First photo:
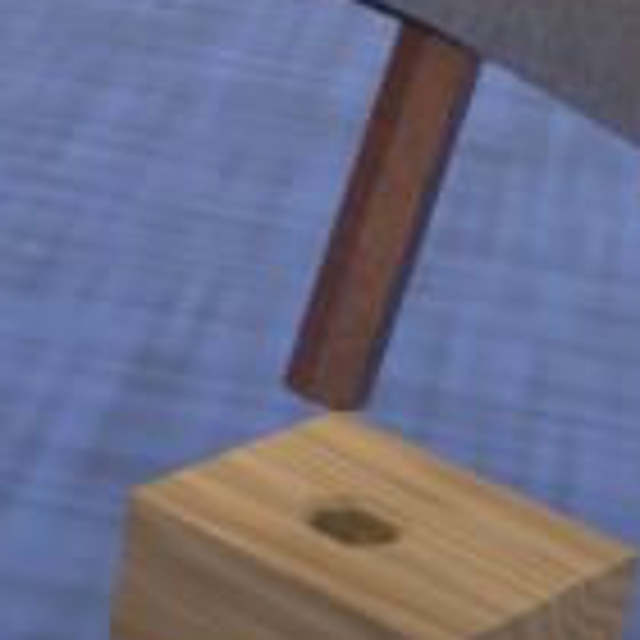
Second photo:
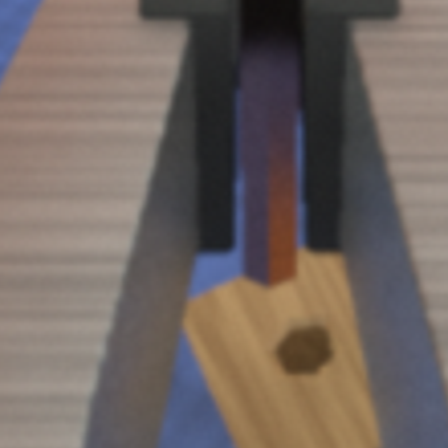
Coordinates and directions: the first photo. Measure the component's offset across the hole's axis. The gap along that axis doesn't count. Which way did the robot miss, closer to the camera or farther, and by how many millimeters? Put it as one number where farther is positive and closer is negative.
+2.4 mm
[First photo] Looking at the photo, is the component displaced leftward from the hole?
Yes
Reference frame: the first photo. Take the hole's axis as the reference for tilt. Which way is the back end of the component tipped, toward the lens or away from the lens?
Away from the lens
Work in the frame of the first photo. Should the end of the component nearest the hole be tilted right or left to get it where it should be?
right
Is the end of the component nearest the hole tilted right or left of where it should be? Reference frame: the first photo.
left
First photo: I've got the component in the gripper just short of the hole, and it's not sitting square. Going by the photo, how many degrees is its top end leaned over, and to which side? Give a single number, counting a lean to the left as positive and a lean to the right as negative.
-8°
